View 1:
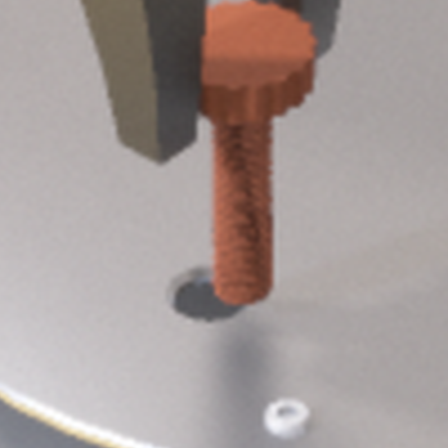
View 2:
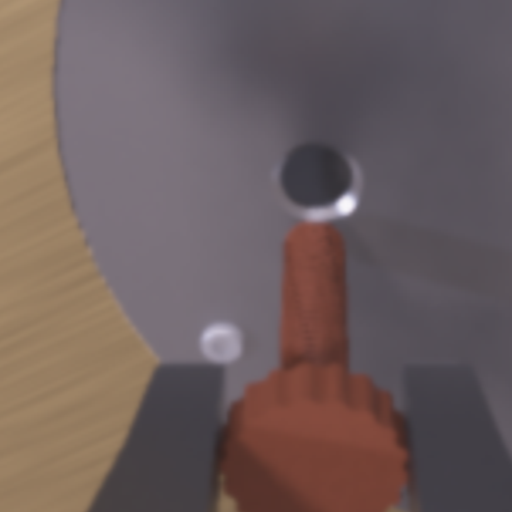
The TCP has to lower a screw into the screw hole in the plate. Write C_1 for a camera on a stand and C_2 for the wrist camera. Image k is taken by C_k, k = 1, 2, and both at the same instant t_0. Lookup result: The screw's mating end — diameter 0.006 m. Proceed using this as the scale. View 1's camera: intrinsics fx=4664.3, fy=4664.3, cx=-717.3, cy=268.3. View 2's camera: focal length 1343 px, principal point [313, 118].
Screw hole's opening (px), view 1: [209, 293]
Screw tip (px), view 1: [243, 288]
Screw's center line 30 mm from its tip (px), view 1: [241, 52]
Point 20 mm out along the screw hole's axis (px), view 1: [207, 140]
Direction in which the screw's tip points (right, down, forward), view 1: [0.14, 0.77, 0.62]
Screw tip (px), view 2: [314, 244]
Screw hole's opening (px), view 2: [316, 182]
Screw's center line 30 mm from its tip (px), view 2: [314, 462]
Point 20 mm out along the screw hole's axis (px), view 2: [317, 306]
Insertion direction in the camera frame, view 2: [0.00, -0.48, 0.88]
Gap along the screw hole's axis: 3.5 mm
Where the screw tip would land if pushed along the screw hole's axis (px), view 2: [314, 224]
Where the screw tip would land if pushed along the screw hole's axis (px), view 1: [243, 314]
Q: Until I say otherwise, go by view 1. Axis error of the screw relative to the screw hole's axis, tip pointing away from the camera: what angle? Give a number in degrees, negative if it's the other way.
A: 0
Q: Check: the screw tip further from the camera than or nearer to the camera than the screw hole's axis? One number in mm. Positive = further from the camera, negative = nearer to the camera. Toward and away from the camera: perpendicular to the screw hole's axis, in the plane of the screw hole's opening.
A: -3.4
